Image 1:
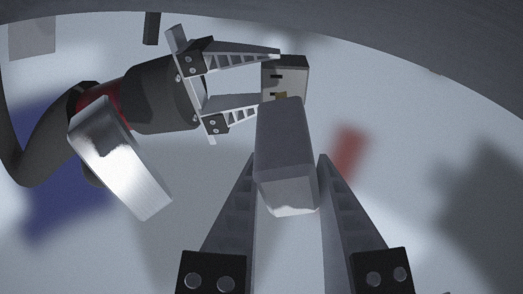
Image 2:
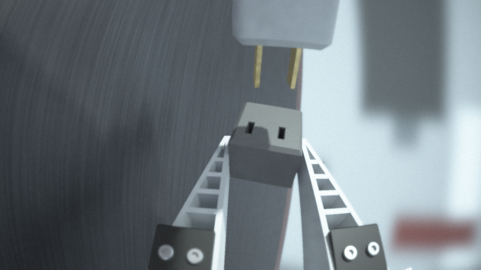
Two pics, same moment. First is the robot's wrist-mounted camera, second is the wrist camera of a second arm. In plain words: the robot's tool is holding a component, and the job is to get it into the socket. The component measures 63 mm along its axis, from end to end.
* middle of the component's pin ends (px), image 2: [273, 84]
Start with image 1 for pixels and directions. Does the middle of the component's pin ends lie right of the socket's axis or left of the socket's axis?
right
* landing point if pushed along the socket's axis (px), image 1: [282, 86]
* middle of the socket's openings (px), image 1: [276, 85]
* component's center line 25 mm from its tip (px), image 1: [285, 131]
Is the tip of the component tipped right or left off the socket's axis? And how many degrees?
0 deg
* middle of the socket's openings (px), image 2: [265, 130]
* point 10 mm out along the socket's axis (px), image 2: [268, 109]
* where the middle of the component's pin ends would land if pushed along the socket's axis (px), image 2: [268, 124]
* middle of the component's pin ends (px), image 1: [283, 102]
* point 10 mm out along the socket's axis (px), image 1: [276, 93]
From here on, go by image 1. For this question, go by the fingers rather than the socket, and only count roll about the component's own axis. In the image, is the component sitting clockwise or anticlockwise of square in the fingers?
anticlockwise
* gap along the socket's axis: 18.4 mm
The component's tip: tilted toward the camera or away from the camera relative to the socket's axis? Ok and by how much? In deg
0 deg
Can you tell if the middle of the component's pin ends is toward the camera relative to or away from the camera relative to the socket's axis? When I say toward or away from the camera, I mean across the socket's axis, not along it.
away
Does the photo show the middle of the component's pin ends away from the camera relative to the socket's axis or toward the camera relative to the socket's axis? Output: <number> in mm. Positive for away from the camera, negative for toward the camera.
+0.8
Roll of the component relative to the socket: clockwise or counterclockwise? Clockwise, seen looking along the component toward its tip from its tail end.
counterclockwise
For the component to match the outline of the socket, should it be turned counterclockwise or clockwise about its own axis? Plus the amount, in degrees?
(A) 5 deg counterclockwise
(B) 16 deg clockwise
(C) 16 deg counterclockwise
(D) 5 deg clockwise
B
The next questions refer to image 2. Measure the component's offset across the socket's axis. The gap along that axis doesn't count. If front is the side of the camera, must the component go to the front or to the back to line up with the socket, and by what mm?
To the front, 3.7 mm.
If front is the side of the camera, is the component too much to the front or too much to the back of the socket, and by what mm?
Too much to the back, 3.7 mm.
